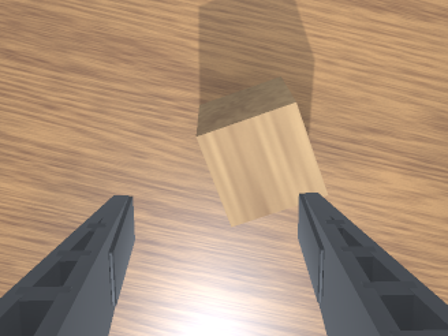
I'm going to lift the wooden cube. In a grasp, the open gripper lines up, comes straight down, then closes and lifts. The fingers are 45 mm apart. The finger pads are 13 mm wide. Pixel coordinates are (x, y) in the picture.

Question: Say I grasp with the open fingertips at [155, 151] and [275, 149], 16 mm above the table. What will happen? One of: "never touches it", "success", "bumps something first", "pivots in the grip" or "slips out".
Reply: bumps something first
